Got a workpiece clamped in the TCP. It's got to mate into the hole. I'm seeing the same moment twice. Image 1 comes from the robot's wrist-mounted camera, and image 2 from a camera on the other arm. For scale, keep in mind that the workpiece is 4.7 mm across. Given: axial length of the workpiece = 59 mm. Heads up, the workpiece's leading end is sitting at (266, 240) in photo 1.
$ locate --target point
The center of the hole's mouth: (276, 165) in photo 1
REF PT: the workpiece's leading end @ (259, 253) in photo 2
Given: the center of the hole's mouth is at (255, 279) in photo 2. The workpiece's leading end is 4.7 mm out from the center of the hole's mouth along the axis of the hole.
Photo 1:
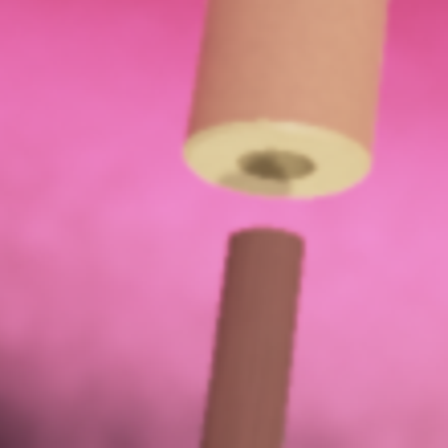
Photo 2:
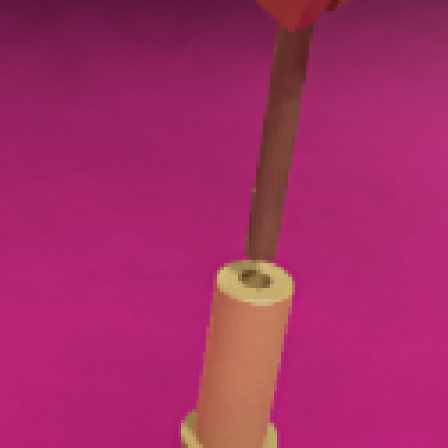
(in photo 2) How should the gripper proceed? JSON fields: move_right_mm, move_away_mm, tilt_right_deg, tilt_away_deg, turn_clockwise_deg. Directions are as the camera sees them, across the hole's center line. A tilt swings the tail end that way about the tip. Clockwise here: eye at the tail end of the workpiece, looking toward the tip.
{"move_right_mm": 0.0, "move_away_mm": 0.0, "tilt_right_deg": 0, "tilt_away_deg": 0, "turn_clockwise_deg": 0}
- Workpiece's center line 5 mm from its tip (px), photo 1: (256, 325)
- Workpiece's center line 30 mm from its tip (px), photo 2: (289, 65)
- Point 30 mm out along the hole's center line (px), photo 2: (286, 96)
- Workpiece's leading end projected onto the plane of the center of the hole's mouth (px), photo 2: (255, 279)
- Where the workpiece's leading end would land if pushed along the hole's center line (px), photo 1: (276, 165)
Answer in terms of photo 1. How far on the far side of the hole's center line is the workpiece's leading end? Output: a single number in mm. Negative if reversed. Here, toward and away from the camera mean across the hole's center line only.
0
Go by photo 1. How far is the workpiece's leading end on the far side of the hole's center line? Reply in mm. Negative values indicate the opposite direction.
0
